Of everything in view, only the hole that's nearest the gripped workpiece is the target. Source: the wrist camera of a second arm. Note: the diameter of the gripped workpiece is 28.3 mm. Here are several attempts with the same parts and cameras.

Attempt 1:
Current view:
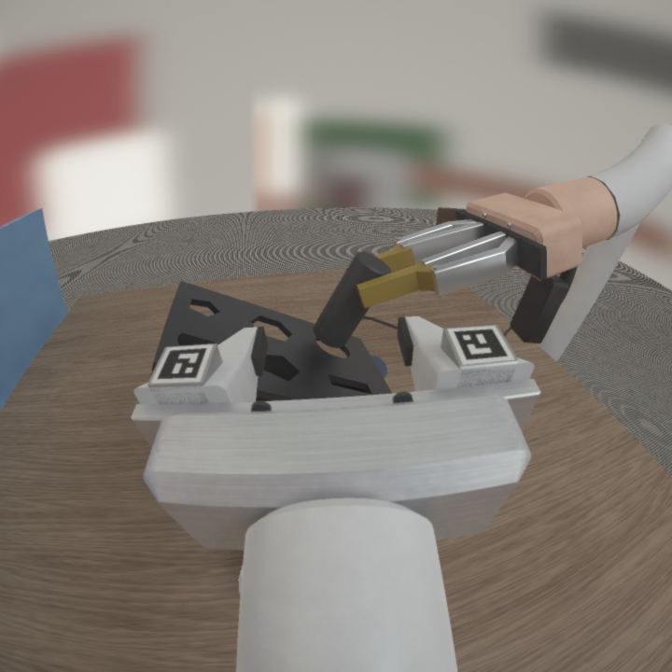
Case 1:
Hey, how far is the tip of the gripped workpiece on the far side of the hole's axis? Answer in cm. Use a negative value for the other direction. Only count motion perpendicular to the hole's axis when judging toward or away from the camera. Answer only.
-0.24

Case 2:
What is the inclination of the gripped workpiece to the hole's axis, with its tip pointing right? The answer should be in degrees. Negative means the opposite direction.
-3

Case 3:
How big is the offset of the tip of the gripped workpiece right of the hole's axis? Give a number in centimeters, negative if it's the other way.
-0.68
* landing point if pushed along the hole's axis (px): [325, 343]
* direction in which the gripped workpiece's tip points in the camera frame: [-0.47, 0.72, 0.50]
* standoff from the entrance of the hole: 0.70 cm

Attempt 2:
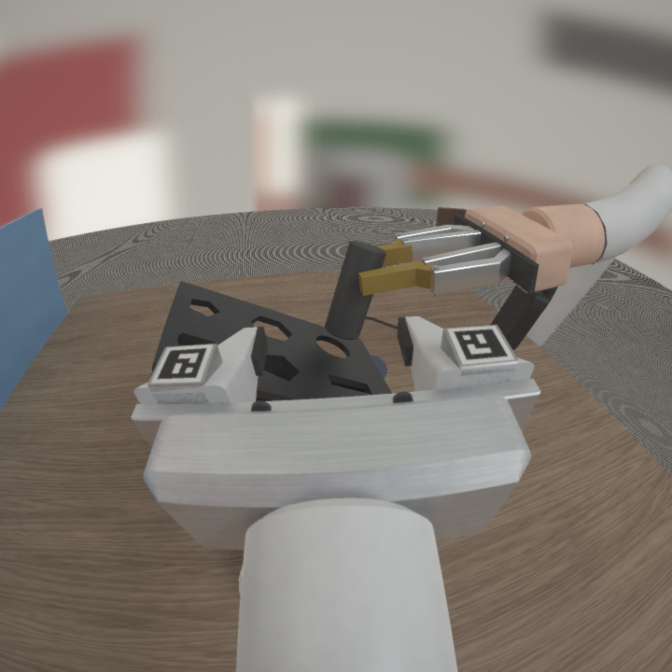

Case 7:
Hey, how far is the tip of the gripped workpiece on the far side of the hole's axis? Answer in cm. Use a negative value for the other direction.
0.23

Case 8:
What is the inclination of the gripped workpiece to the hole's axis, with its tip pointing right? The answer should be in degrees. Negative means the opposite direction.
11

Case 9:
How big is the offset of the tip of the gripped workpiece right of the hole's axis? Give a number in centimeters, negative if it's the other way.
0.04
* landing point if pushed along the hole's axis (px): [334, 345]
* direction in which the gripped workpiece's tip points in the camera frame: [-0.28, 0.89, 0.37]
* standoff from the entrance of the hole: 1.32 cm

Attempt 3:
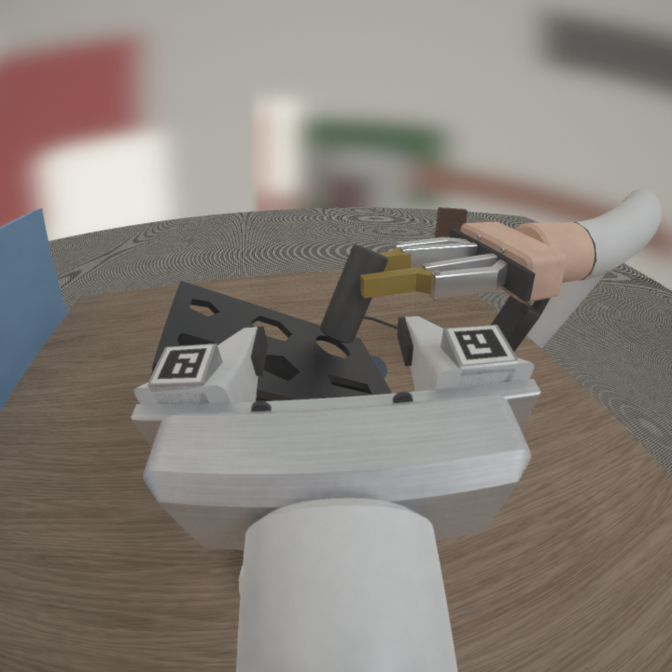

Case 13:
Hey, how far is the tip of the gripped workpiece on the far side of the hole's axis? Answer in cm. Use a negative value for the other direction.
-0.06

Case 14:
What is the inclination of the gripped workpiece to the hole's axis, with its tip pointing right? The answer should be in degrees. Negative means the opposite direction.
6

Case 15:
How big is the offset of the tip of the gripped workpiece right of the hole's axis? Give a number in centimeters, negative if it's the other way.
-0.22
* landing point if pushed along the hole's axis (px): [330, 345]
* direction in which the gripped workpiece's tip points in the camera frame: [-0.37, 0.88, 0.29]
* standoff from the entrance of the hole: 0.99 cm
